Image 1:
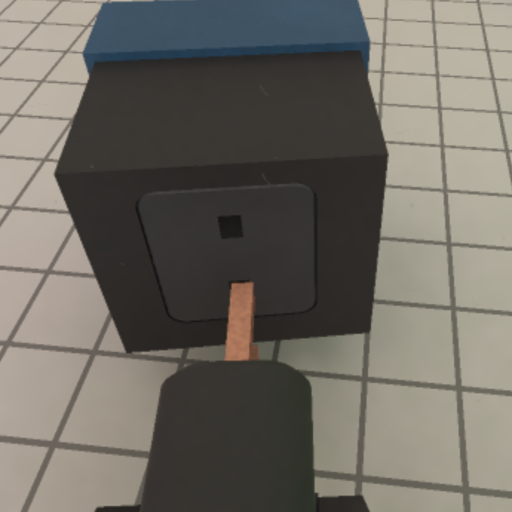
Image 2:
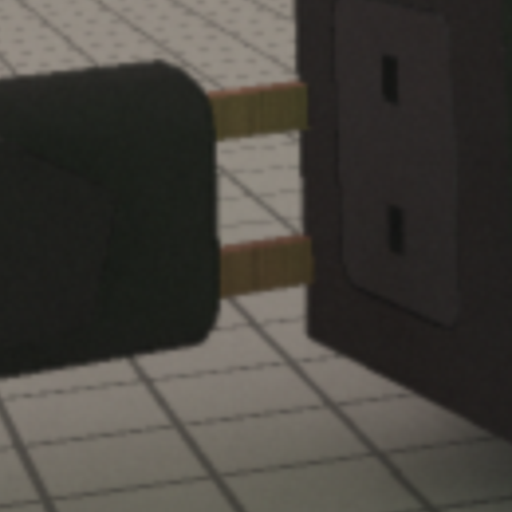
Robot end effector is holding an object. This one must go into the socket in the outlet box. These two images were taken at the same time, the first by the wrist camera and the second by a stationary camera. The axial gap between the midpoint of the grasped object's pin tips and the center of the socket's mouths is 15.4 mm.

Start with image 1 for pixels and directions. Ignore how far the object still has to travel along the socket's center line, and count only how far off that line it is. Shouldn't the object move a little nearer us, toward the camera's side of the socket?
Yes
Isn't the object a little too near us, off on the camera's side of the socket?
No
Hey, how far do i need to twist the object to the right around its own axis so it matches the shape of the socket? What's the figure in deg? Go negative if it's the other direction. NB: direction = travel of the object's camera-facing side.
-1
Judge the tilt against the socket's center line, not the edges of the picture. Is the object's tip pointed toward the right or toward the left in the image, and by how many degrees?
Toward the right, 3°
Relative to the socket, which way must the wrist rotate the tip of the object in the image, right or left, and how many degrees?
Left, 3 degrees
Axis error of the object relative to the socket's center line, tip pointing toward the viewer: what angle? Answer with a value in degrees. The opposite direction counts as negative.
0
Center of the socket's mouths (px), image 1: (235, 260)
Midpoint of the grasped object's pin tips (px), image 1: (246, 323)
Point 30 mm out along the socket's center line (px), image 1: (232, 388)
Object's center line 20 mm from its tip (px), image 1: (241, 420)
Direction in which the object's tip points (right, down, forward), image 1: [-0.05, -0.66, 0.75]
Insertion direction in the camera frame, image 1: [-0.10, -0.66, 0.75]
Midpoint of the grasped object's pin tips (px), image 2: (307, 181)
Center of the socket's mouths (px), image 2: (393, 154)
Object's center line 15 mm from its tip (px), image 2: (210, 195)
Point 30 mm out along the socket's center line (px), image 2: (207, 182)
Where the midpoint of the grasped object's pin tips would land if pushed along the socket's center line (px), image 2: (401, 166)
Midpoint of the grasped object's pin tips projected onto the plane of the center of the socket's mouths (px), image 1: (247, 263)
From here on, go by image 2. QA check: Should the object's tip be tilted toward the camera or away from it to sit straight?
The tip should be tilted 3° away from the camera.
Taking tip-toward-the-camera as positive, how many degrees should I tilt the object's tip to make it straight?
-3 degrees
